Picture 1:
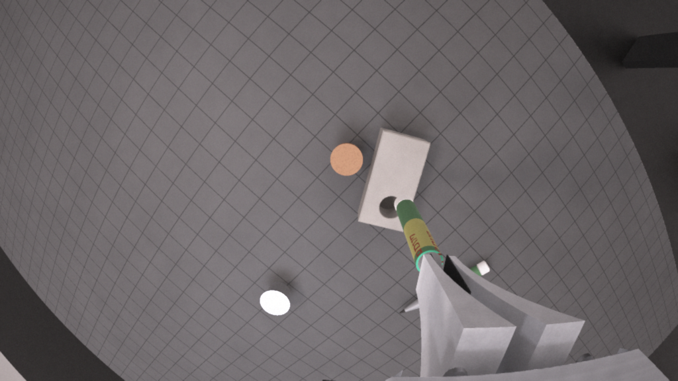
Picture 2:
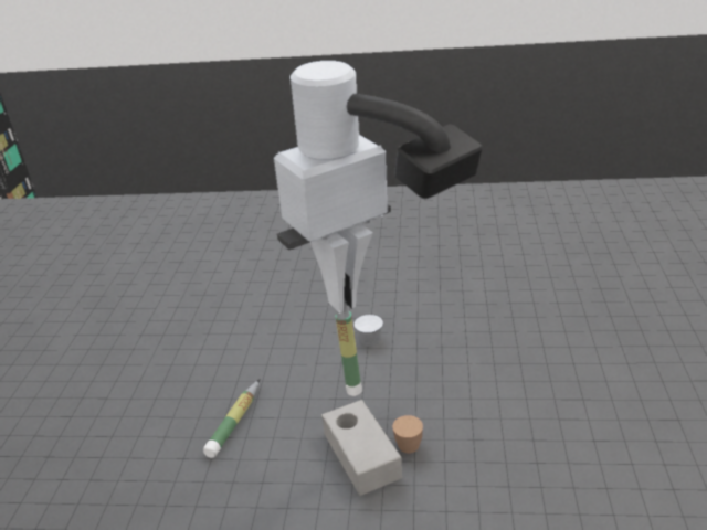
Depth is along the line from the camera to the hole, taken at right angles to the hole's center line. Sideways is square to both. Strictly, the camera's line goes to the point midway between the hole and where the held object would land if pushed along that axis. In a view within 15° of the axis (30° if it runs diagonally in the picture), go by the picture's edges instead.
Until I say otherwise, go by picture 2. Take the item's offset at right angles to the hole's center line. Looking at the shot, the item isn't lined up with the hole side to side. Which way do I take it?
Left
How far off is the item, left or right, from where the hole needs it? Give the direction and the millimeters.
9 mm right
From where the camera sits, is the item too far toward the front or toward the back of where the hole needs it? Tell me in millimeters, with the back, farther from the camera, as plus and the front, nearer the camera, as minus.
-18 mm
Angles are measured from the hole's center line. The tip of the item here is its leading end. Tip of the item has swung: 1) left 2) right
2
